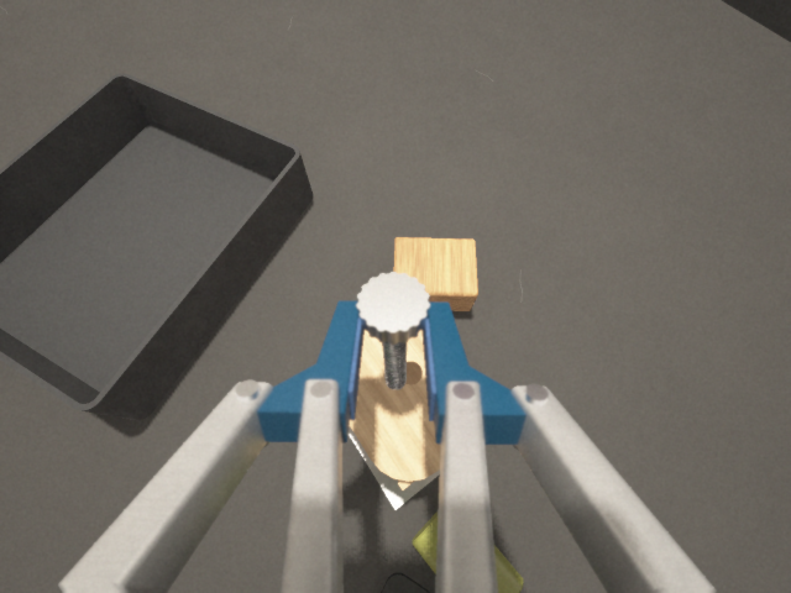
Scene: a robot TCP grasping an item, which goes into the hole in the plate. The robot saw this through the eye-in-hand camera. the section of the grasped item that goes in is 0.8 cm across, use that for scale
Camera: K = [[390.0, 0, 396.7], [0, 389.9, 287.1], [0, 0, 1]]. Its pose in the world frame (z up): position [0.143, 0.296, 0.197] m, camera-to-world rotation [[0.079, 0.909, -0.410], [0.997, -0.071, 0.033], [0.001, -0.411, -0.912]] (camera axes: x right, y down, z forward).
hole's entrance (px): x=410, y=372
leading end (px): x=395, y=380
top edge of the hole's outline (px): x=410, y=361
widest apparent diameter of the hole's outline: 24 px
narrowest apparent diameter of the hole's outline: 23 px
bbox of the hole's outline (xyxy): [399, 361, 422, 384]
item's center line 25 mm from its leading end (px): x=394, y=349
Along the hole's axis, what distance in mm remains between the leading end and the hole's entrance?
Can't tell exactly when looking along the axis: about 2 to 19 mm. A side view would help.
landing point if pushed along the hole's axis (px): x=395, y=385
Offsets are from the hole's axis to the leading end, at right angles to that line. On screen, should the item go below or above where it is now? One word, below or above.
above
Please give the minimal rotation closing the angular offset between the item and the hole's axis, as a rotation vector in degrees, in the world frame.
[0, 12, 0]
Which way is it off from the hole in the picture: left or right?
Left
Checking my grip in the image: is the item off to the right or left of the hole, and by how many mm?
Left, 5.9 mm
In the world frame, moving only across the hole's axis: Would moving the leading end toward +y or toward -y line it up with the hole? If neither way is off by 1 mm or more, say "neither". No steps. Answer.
+y
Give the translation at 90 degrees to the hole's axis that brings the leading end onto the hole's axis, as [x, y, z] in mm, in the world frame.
[-4.4, 6.3, 0.0]
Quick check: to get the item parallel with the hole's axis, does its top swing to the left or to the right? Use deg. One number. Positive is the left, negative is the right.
-0.6
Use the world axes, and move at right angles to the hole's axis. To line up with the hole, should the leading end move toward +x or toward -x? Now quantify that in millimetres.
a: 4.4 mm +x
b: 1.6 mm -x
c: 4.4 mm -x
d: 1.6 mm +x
c
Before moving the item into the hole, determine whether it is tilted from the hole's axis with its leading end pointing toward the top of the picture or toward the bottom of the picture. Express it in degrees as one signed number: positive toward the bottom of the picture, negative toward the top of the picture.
11.7
